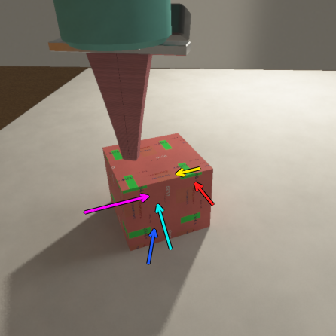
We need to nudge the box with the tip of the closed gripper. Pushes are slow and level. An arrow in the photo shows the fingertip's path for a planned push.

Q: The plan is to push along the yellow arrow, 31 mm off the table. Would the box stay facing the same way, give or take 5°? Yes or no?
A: No
